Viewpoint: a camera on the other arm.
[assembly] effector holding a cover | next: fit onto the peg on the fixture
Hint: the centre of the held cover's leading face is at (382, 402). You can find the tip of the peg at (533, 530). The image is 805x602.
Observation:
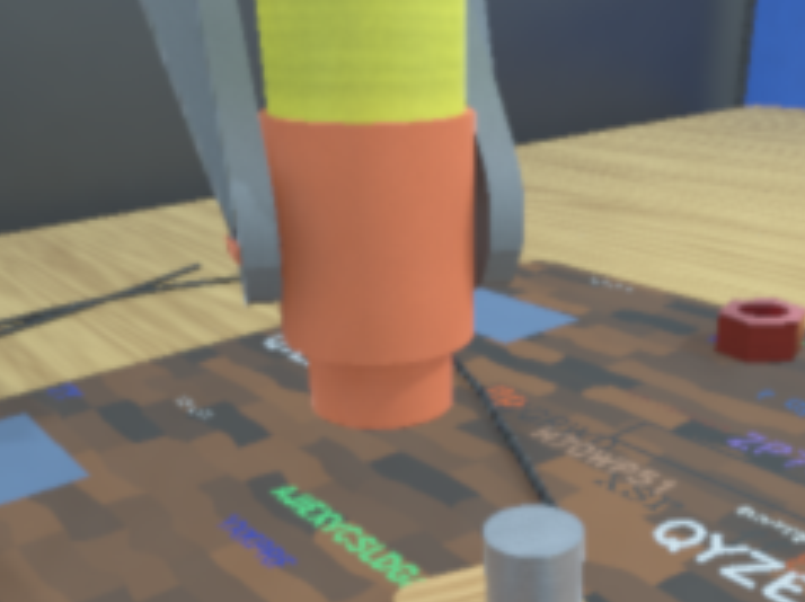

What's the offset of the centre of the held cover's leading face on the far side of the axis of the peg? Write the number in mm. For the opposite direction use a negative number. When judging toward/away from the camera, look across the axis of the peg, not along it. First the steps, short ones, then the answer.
Bottom at (382, 402), peg at (533, 530)
Gap along the axis ≈ 21.3 mm
Pushed straight on, it lands at (393, 525)
Its miss has a component of 11.5 px away from the camera
Scale that way ≈ 3.19 px/mm
Offset = 11.5 / 3.19 = 3.6 mm
=> +3.6

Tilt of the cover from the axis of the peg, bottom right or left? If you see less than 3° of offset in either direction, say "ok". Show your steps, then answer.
Bottom at (382, 402)
50 mm back along its center line: (362, 13)
If it were straight, that would be at (346, 14)
The difference has a component of 15.5 px right
At about 8.31 px/mm, that's 15.5 / 8.31 = 1.9 mm
Its back end leans asin(1.9 / 50) = 2° that way, so its bottom points left
=> ok
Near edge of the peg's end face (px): (537, 556)
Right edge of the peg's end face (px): (583, 527)
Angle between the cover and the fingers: 55°
